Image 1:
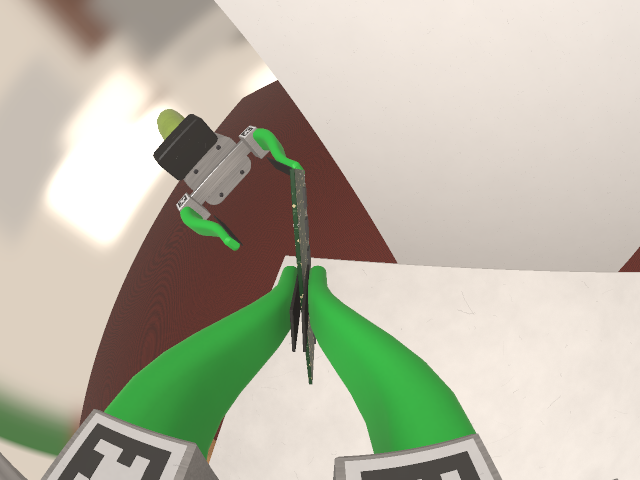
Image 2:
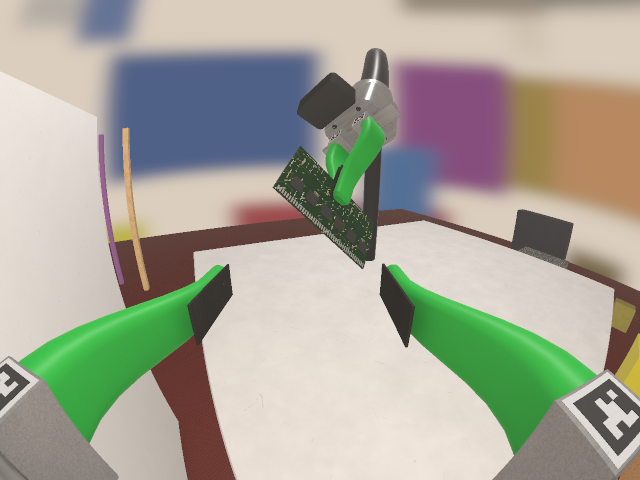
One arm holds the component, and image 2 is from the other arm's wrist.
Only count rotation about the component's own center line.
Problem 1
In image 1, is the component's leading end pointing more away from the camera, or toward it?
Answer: Away
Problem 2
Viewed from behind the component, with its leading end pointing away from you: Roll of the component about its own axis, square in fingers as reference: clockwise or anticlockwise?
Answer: Anticlockwise
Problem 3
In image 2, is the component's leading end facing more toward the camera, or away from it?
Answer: Toward
